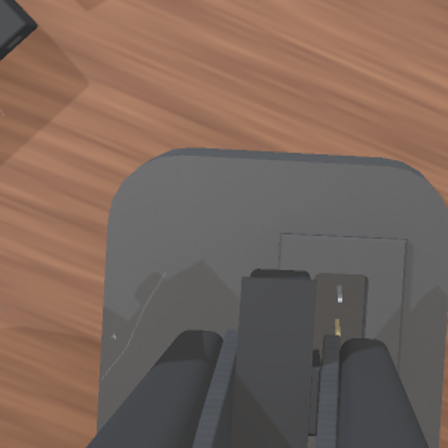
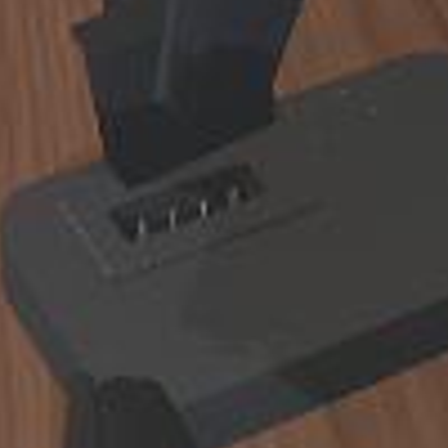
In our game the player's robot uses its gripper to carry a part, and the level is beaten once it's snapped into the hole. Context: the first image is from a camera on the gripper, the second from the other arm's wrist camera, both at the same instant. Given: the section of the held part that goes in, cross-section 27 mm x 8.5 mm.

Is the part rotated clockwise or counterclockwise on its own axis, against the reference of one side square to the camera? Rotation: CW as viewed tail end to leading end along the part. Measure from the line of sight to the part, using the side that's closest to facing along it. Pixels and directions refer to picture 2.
Counterclockwise
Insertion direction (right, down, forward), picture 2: [0.02, 0.81, 0.58]

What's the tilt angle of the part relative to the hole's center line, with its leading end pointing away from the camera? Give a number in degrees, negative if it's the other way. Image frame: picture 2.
3
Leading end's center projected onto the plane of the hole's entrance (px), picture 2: [189, 244]
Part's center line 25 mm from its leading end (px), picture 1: [272, 396]
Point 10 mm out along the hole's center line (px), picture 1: [337, 373]
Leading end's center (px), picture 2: [191, 142]
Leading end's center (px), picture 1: [275, 363]

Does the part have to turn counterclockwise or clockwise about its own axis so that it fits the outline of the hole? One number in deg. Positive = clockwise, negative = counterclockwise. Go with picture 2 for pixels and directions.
0

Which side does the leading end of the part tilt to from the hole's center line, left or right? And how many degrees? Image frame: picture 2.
Right, 7°

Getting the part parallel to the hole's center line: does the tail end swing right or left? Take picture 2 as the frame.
Right
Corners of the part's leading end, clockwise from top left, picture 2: [103, 161], [252, 93], [279, 122], [128, 192]
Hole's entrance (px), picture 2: [188, 201]

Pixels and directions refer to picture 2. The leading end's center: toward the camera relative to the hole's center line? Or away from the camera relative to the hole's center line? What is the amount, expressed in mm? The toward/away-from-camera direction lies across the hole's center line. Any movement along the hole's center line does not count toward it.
Toward, 11 mm

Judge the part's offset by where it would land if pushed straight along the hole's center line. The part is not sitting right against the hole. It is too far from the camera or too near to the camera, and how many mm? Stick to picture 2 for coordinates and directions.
Too near to the camera, by 11 mm.
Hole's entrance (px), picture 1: [337, 355]
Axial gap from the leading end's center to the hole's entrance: 23 mm
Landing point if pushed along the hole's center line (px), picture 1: [281, 323]

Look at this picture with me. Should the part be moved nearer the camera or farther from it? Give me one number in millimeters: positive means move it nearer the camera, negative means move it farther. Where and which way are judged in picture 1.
-5 mm

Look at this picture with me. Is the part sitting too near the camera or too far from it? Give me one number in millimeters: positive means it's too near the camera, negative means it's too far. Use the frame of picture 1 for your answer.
+5 mm

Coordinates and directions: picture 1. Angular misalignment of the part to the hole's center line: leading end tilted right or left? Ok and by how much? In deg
Left, 1°
